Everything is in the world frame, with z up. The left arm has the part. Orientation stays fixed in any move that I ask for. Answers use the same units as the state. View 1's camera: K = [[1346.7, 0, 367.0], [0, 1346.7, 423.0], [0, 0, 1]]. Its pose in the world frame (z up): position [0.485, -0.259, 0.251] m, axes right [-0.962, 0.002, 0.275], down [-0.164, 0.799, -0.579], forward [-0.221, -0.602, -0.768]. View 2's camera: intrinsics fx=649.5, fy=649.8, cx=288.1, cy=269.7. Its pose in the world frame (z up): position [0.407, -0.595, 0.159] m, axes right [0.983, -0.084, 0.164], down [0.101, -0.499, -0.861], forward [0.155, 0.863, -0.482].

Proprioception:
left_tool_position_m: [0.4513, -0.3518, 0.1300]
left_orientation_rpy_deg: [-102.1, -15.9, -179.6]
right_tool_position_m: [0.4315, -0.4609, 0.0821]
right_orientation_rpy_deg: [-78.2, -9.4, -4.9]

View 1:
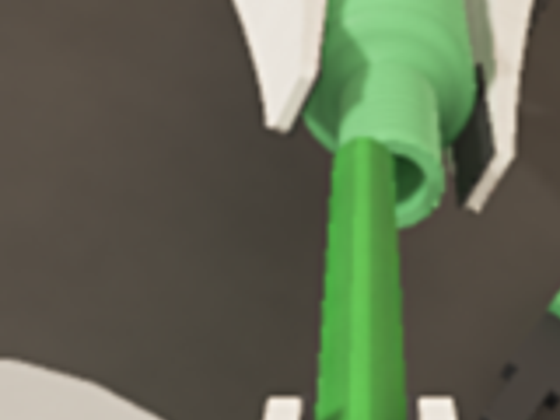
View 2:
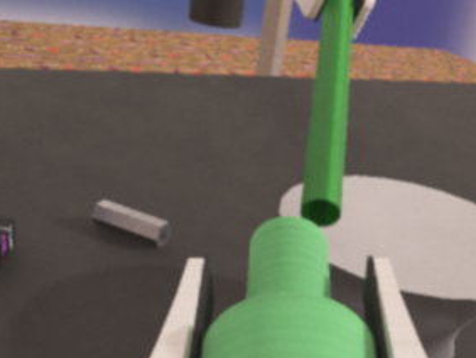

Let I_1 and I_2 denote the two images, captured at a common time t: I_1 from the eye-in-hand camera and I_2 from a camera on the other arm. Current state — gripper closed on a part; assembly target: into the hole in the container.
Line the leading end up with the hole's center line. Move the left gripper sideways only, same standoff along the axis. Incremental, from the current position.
[-0.0072, 0.0017, -0.0065]
